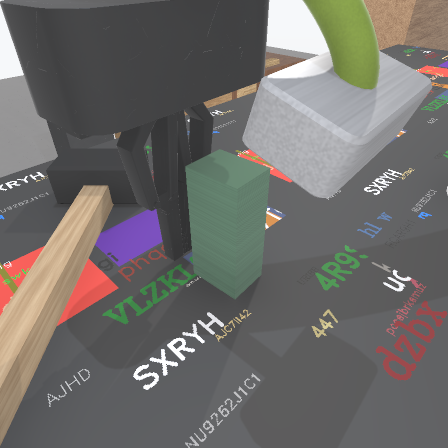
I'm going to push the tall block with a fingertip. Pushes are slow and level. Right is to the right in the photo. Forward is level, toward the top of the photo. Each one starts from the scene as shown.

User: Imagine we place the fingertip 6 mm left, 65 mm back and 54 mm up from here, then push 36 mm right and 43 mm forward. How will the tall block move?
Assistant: It starts to tip over.

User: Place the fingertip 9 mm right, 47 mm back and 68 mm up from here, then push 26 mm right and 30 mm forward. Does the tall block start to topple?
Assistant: Yes

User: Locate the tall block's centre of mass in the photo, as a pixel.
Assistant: (227, 226)

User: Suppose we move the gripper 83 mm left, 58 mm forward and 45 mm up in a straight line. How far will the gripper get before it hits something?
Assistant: All the way

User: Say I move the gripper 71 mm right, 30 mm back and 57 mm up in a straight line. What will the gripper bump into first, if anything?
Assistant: The tall block
